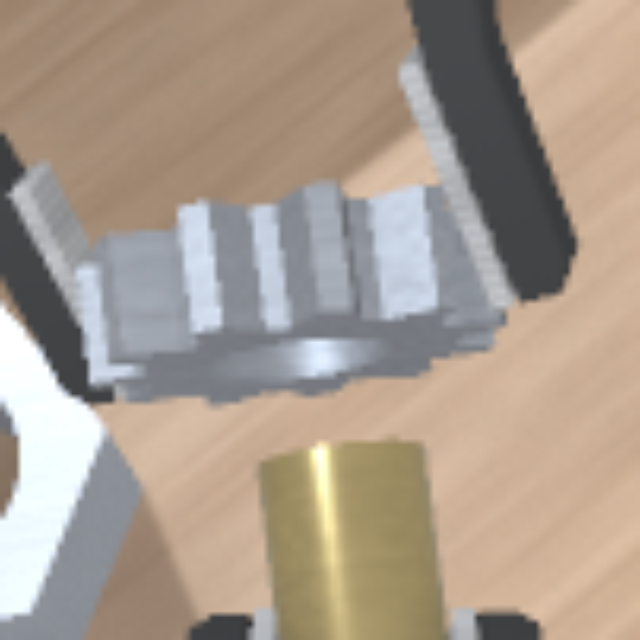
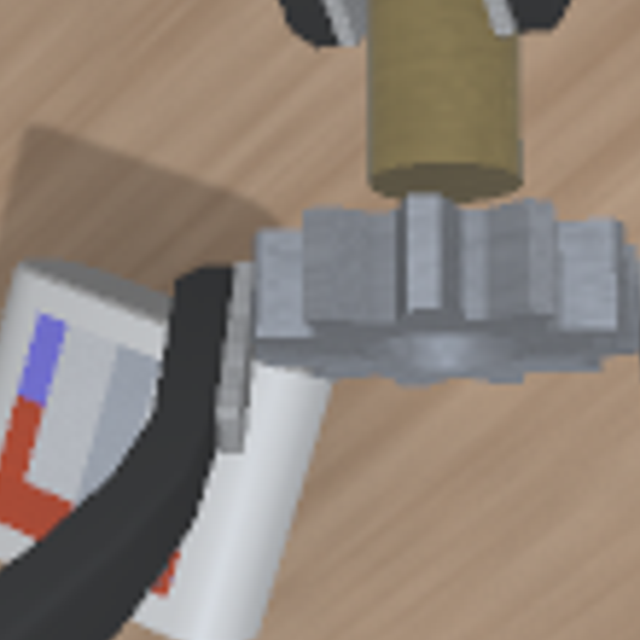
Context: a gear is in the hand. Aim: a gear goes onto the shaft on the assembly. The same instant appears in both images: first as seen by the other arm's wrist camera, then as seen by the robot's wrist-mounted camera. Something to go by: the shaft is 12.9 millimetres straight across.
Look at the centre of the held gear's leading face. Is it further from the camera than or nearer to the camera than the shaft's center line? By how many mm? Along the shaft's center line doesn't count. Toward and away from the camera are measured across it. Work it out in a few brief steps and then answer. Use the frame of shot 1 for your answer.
Shot 1: leading end at (299, 360), shaft at (341, 457)
Shot 2: leading end at (444, 248), shaft at (445, 184)
Let g be the gap along the axis, d the offset away from shot 1's camera, and s the offset to the right in shot 1
s ≈ -2.2 mm
In shot 1 it looks 7.3 mm out along the axis: 0.99 g - 0.16 d = 7.3
In shot 2 it looks -0.1 mm across the axis (right is positive): 0.46 d - 0.89 s = -0.1
Solving: g = 6.7 mm, d = -4.5 mm
Answer: 4.5 mm nearer
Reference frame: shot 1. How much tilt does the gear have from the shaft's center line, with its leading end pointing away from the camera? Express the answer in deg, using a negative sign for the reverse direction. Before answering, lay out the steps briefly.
Leading end at (299, 360)
10 mm back along its center line: (282, 225)
If it were straight, that would be at (283, 226)
The difference has a component of 0.8 px nearer to the camera
At about 3.87 px/mm, that's 0.8 / 3.87 = 0.2 mm
Its rear end leans asin(0.2 / 10) = 1° that way, so its leading end points further from the camera
Answer: 1
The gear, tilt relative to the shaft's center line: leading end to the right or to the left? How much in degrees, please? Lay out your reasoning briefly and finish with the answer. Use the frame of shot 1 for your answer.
Leading end at (299, 360)
10 mm back along its center line: (282, 225)
If it were straight, that would be at (283, 226)
The difference has a component of 1.3 px to the left
At about 13.55 px/mm, that's 1.3 / 13.55 = 0.1 mm
Its rear end leans asin(0.1 / 10) = 1° that way, so its leading end points to the right
Answer: 1° right
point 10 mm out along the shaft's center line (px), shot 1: (325, 326)
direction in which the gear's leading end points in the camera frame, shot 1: [0.13, 0.99, -0.03]
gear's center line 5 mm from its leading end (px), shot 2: (445, 309)
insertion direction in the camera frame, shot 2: [-0.01, -0.98, 0.19]
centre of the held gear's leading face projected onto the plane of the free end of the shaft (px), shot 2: (444, 167)
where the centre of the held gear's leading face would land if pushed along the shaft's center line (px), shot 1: (310, 451)
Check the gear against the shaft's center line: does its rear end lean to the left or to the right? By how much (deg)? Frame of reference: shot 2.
0°
